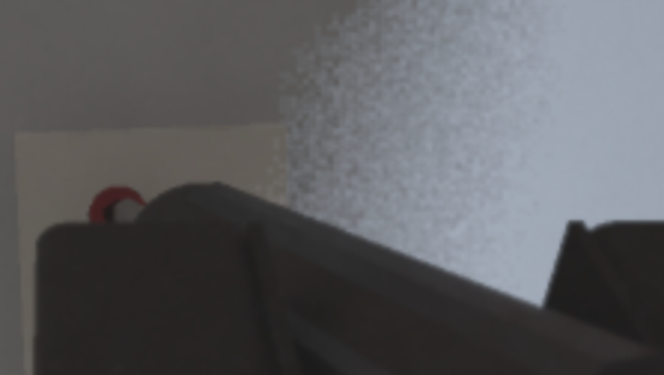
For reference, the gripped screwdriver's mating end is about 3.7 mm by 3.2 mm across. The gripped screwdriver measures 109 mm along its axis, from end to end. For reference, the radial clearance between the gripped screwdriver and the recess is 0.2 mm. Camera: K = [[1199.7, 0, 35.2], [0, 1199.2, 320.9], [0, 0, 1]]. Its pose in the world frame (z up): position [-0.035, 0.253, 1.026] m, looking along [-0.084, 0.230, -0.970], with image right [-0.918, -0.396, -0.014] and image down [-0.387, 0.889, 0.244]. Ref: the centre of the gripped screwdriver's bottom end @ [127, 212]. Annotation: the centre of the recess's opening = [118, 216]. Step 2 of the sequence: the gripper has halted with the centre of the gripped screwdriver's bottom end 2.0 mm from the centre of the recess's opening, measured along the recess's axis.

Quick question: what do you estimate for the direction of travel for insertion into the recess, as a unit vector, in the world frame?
[0.00, 0.00, -1.00]
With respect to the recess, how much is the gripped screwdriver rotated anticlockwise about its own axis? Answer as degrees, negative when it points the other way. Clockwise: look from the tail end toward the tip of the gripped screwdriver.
-2
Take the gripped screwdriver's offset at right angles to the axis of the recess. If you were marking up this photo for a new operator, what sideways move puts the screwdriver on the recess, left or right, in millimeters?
Left, 1.0 mm
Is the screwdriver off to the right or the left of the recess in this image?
The right
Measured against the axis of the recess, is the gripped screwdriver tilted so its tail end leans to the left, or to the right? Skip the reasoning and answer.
right
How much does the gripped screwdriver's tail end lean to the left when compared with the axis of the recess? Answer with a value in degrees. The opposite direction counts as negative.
-7
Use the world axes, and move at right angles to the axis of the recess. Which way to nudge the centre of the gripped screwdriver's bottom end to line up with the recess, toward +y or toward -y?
+y
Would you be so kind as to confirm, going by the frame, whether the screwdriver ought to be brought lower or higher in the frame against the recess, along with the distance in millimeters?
Lower, 0.8 mm
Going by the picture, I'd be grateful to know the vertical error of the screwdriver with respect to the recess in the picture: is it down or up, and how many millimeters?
Up, 0.8 mm
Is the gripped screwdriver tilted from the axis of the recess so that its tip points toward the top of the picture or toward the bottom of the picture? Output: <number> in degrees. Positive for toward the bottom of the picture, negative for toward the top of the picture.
2
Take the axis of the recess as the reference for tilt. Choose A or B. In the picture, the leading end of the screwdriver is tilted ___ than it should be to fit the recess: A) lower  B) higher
A
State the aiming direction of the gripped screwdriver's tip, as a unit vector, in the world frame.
[0.11, 0.08, -0.99]
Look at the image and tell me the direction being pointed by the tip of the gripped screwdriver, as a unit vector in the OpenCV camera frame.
[-0.11, -0.22, 0.97]
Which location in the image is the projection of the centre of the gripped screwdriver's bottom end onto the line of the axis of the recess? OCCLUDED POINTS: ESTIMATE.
[119, 218]
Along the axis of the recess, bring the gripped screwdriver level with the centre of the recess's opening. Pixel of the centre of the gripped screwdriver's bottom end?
[126, 209]
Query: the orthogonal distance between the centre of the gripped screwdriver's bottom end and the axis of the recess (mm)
1.3
